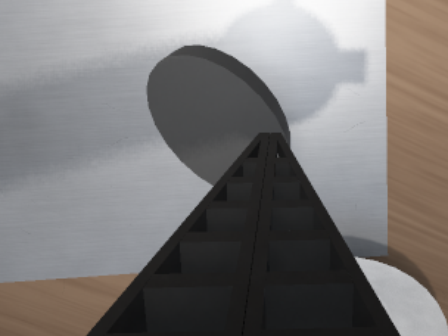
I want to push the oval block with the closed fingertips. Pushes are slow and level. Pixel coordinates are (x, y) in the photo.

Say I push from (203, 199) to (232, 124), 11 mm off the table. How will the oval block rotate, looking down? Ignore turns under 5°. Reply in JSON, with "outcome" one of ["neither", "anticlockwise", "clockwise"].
{"outcome": "anticlockwise"}
